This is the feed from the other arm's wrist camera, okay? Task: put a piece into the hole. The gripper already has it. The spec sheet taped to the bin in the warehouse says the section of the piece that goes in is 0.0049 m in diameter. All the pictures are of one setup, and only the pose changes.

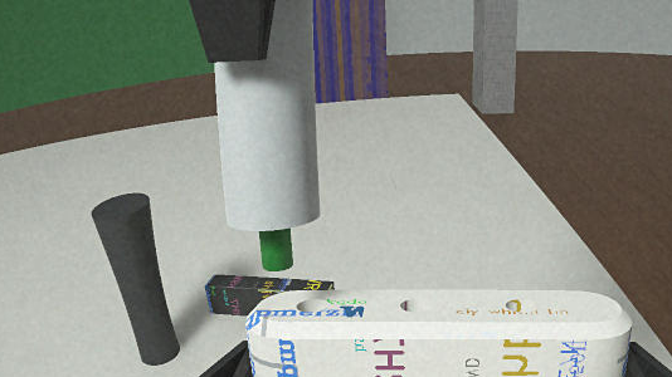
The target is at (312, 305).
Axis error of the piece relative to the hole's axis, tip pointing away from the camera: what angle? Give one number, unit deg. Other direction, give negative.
0
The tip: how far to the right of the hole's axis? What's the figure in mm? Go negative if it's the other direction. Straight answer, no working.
-5.0
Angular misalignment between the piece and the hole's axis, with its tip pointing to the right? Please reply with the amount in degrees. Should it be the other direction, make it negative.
0
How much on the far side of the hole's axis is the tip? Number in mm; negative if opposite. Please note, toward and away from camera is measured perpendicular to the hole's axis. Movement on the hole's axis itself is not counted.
-3.5
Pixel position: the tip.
(277, 266)

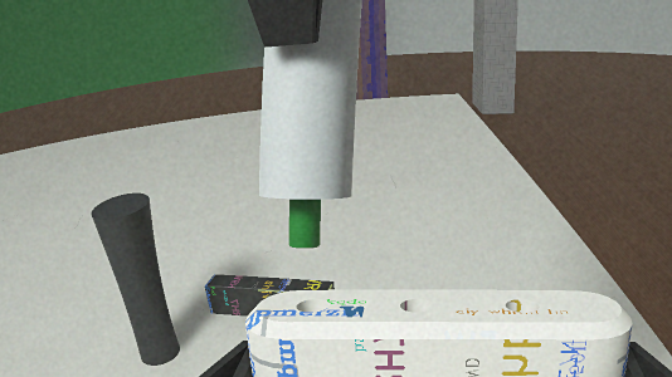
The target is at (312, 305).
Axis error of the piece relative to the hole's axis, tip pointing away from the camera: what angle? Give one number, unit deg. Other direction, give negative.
-8
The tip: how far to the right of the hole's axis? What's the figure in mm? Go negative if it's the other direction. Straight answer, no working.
-0.6
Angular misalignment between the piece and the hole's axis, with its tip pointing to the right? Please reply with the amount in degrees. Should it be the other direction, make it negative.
-5
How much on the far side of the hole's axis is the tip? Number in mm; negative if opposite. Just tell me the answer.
-2.9
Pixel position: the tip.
(304, 245)

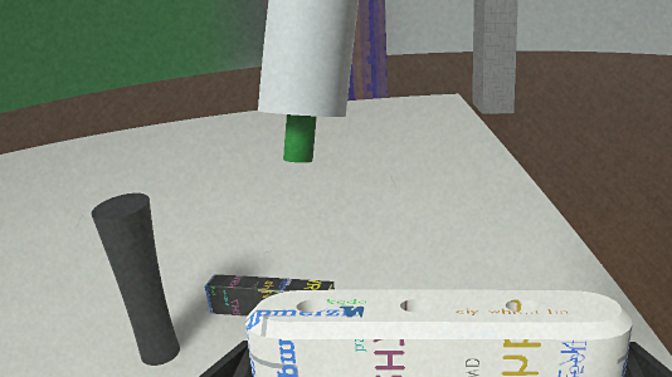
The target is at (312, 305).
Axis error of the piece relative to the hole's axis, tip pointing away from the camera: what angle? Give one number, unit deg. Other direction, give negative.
-3
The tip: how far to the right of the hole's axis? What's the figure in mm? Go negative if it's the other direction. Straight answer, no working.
-0.8
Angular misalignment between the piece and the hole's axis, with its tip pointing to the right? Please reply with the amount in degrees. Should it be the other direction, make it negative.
-7
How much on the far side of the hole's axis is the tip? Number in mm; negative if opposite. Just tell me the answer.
6.4
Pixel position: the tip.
(297, 160)

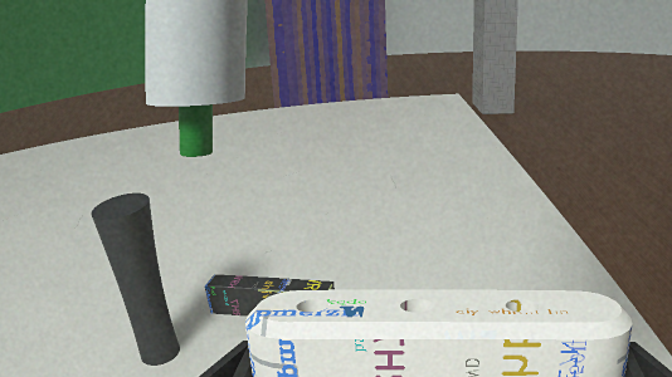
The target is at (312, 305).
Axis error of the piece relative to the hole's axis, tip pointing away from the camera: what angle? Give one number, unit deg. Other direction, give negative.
2
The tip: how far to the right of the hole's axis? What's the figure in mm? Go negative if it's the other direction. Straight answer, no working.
-15.8
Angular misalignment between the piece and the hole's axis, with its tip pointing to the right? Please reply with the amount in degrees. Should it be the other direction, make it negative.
-4
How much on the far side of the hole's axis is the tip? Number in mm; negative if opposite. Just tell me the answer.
-4.1
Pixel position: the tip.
(196, 153)

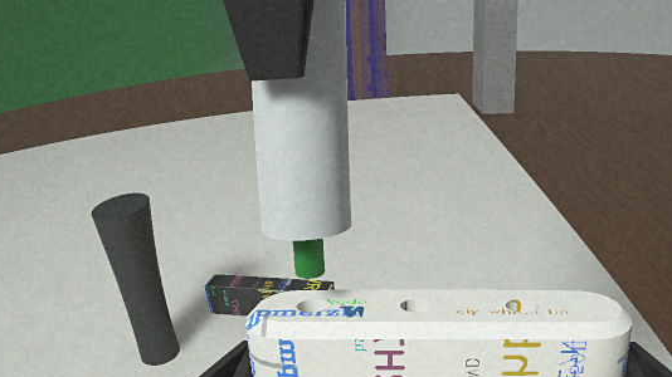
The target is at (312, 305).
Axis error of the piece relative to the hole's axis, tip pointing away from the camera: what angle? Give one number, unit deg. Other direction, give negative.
0
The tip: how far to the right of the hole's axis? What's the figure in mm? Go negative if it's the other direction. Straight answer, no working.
0.0
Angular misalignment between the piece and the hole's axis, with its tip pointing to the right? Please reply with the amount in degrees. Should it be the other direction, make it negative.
0
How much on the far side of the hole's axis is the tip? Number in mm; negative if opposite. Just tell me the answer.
0.0
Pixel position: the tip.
(310, 273)

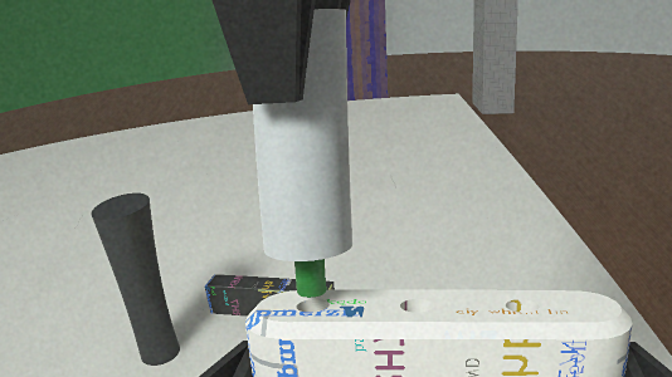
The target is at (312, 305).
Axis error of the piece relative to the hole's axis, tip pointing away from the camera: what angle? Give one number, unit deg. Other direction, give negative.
0
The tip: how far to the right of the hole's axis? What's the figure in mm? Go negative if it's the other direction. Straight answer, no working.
0.0
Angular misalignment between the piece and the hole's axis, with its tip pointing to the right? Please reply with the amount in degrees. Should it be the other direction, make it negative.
0
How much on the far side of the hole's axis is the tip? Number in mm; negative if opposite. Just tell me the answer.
0.0
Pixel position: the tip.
(311, 292)

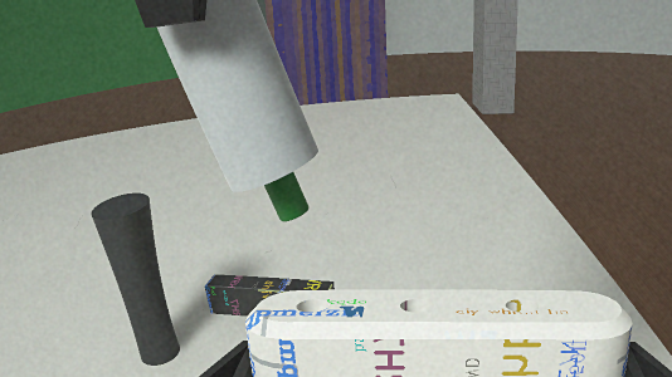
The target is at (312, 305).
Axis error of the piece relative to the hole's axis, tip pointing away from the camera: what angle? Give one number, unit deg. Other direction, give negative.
4
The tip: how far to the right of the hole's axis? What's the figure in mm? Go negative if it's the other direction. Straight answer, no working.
-1.7
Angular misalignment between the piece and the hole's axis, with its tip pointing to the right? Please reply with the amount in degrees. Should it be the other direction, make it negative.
19
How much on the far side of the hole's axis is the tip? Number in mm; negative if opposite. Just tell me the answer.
-2.7
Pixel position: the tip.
(294, 214)

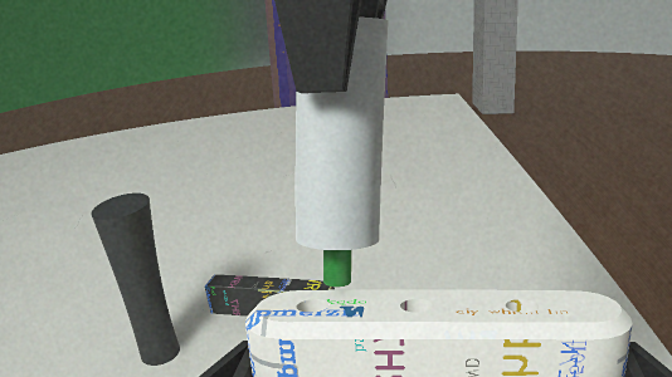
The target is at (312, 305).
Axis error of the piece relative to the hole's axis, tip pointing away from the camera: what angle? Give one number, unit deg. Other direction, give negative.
-2
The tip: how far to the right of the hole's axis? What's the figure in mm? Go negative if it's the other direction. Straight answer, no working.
4.4
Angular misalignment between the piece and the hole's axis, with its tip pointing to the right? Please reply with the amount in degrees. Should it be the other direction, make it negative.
-3
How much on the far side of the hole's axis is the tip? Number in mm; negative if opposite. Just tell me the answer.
6.3
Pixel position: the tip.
(337, 282)
